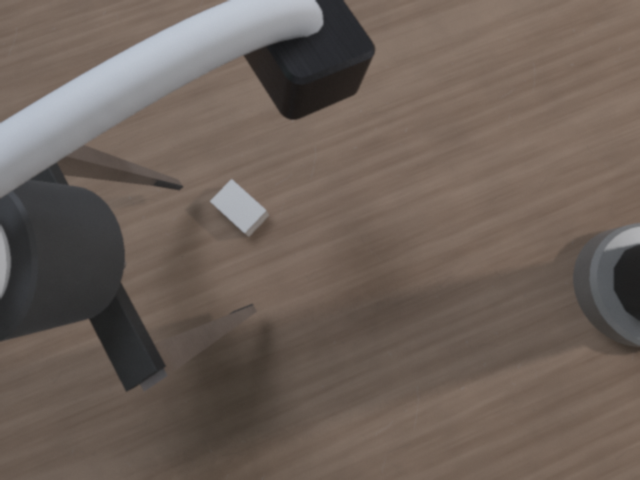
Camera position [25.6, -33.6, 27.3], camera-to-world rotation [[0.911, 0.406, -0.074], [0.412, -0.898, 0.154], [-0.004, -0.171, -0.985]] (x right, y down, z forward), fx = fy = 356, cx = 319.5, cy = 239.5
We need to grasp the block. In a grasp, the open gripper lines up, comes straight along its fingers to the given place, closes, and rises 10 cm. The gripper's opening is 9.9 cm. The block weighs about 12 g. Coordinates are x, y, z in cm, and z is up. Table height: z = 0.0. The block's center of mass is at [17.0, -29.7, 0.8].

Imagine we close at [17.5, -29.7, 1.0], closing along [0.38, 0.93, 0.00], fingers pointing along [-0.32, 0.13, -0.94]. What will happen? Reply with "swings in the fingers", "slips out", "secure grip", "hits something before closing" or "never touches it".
secure grip
